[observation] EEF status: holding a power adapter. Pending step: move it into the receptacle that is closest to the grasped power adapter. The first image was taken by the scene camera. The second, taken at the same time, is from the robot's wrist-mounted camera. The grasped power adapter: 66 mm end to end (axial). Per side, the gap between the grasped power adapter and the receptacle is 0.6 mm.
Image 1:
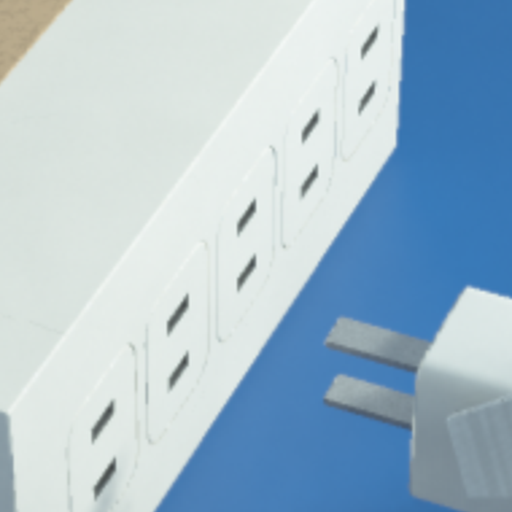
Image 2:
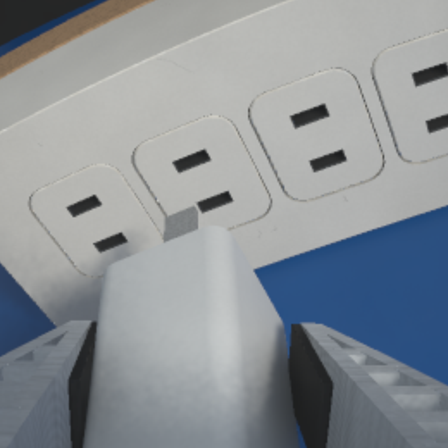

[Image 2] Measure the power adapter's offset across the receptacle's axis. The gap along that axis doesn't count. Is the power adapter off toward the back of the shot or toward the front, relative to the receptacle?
Toward the front
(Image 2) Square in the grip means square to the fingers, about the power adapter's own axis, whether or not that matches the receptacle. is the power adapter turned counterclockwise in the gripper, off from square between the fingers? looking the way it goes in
yes
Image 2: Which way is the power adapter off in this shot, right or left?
It's off to the left.
